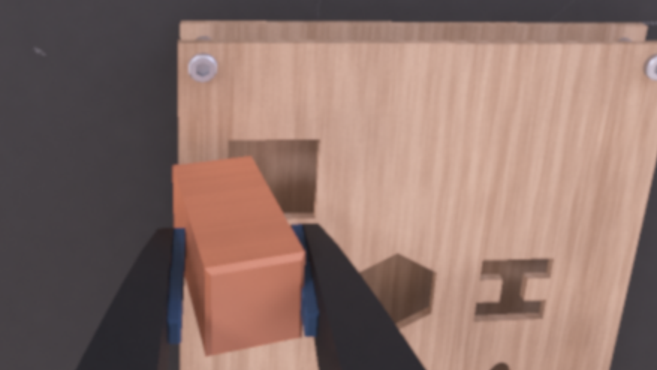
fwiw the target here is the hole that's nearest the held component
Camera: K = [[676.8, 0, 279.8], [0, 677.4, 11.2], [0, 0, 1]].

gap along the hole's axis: 5.6 mm

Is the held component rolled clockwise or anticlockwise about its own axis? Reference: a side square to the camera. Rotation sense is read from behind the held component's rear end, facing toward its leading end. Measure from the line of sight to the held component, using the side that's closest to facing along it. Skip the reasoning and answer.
clockwise

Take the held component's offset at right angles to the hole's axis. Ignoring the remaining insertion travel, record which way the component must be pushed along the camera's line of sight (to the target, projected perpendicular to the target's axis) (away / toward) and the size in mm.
Away, 1.3 mm

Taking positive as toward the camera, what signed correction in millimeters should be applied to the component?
-1.3 mm
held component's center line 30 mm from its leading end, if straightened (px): (212,283)

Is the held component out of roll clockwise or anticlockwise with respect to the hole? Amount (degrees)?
anticlockwise, 1°
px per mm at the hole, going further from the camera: 3.7

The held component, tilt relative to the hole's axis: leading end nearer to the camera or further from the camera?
further
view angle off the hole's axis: 32°
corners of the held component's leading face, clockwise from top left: (176,166), (246,158), (245,220), (177,230)
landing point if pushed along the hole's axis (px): (212,181)
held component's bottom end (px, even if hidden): (212,194)

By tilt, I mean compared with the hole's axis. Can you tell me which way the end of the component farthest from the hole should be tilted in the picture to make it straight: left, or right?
Left

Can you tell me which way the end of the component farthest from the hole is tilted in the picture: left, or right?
Right
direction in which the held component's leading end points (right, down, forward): [-0.29, -0.25, 0.93]
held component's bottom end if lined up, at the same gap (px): (274,193)
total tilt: 11°
